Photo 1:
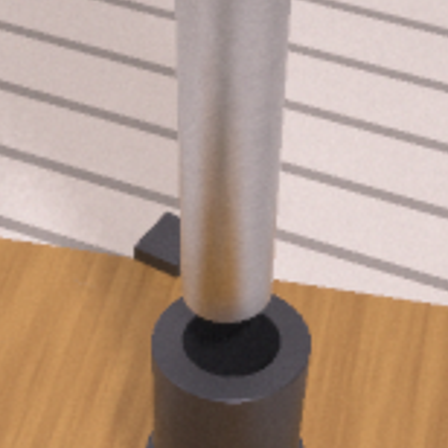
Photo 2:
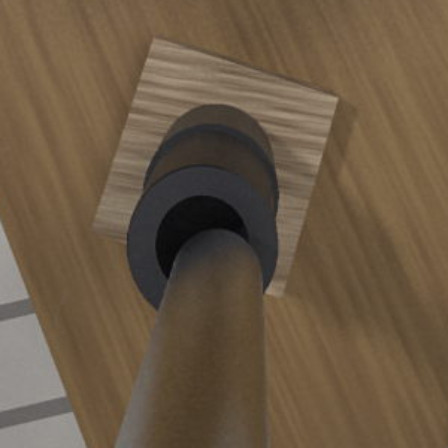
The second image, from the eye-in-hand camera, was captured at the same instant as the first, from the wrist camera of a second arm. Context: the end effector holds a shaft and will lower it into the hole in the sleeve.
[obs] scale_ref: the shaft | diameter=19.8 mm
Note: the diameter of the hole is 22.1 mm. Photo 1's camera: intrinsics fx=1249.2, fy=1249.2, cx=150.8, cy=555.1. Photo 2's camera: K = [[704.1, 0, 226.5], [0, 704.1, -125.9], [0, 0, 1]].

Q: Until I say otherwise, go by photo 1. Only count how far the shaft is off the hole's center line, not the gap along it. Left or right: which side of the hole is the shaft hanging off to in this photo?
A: left

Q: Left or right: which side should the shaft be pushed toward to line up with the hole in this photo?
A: right

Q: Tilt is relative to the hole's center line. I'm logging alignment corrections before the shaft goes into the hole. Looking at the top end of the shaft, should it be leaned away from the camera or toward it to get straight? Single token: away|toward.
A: away

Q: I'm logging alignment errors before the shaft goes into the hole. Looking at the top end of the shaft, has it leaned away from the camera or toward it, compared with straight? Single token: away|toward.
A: toward

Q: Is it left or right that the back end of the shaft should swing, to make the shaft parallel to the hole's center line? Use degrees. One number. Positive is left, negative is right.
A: -1

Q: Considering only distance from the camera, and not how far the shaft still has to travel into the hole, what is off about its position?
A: It is too far from the camera

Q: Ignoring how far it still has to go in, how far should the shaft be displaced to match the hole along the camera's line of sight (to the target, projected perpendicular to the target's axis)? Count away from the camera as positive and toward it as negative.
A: -4.5 mm
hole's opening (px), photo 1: (231,340)
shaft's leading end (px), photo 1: (226,288)
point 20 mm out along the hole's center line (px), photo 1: (235,273)
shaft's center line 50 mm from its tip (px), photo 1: (230,96)
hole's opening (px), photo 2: (202,245)
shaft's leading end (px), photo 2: (216,277)
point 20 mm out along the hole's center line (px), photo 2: (196,279)
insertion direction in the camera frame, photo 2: [0.03, 0.16, 0.99]
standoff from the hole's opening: 0.0113 m
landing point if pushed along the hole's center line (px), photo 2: (218,258)
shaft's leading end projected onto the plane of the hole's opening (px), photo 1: (224,325)

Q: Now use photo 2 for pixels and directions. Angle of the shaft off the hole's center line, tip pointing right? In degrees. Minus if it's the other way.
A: 1

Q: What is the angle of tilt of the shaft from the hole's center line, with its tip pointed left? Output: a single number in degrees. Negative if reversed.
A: -1
